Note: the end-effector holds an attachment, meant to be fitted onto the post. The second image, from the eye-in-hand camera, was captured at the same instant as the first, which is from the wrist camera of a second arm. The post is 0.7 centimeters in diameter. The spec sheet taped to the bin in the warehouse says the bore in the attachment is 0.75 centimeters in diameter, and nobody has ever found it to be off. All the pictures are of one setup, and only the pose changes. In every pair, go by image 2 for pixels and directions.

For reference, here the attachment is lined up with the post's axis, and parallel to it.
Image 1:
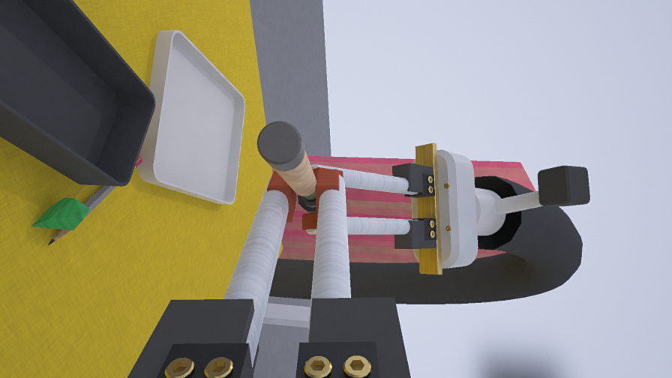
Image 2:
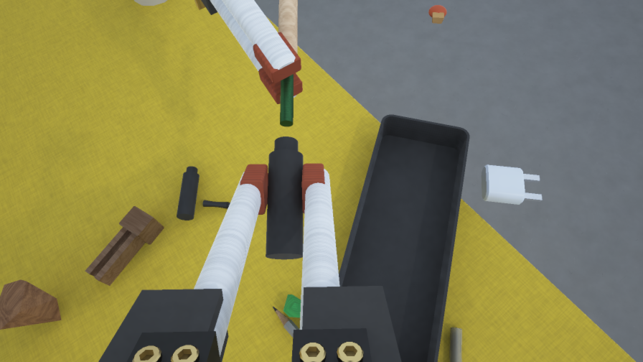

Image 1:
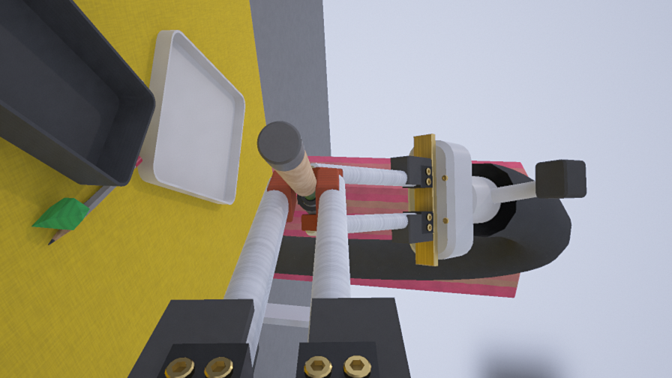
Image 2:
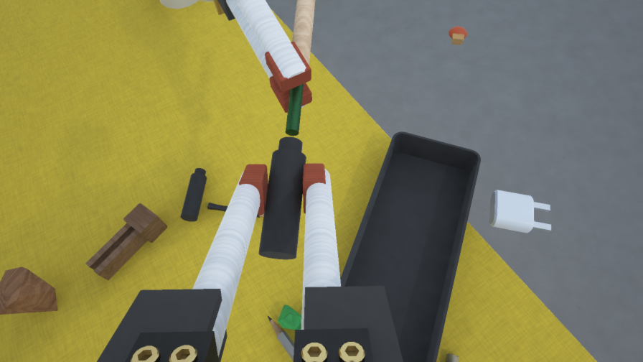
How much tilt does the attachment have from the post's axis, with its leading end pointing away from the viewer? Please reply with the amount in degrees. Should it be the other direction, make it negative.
0
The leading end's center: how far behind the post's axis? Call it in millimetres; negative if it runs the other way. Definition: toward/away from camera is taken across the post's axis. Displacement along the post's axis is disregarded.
+0.1
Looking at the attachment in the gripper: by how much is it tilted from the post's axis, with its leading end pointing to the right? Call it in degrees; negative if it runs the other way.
+1
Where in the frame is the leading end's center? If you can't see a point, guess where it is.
(291, 142)

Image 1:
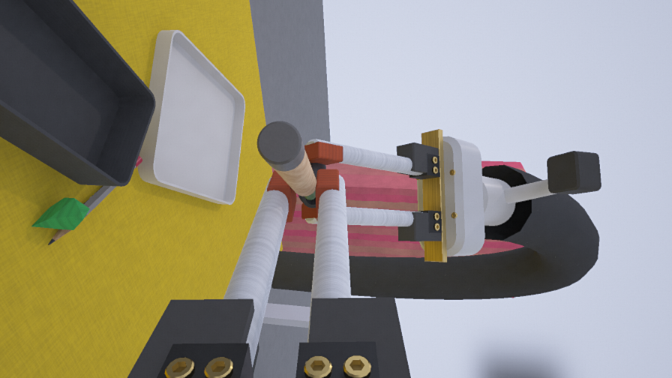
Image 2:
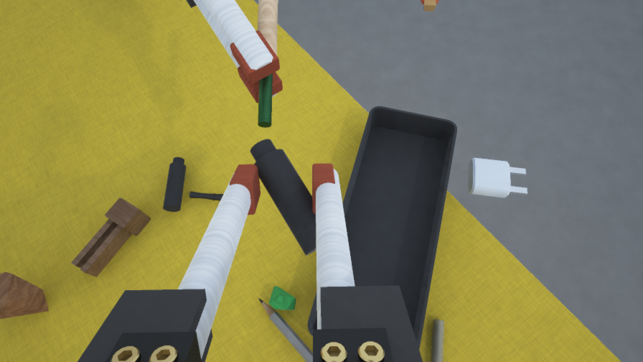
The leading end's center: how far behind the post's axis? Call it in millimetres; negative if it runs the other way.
-0.3
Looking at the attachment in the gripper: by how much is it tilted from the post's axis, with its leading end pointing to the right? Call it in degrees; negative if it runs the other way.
-31
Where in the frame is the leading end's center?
(260, 145)

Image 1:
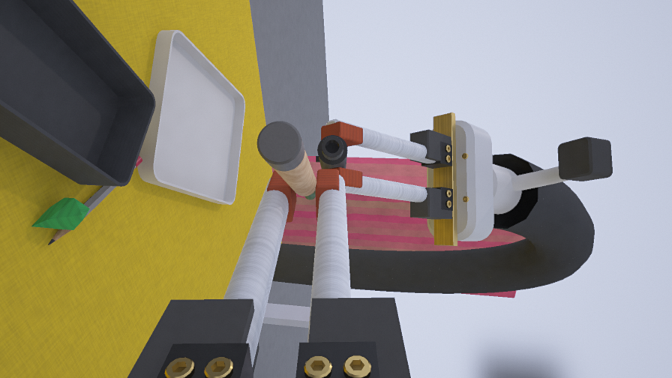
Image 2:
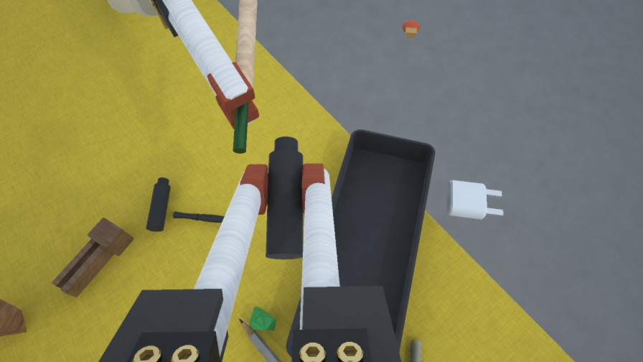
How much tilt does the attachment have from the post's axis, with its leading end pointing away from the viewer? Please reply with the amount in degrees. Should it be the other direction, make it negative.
0
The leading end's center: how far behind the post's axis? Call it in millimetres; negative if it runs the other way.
-14.9
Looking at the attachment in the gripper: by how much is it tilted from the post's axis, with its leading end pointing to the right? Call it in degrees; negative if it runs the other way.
0
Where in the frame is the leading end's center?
(286, 141)

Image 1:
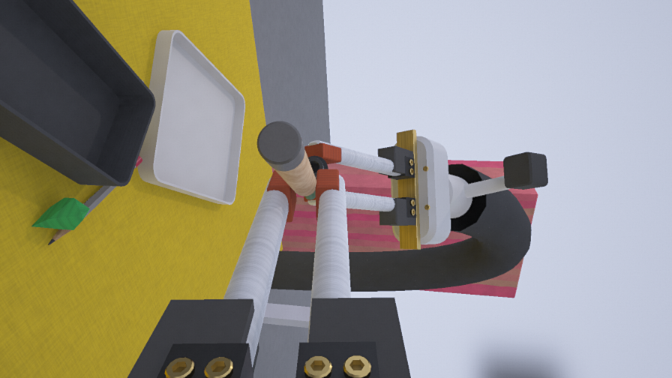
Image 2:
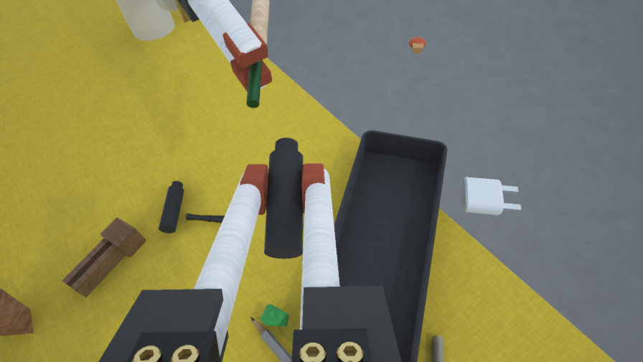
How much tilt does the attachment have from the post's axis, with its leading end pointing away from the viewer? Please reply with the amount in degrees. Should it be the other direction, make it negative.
+1
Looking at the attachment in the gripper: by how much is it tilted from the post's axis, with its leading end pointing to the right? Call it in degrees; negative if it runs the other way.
0
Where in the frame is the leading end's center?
(286, 143)
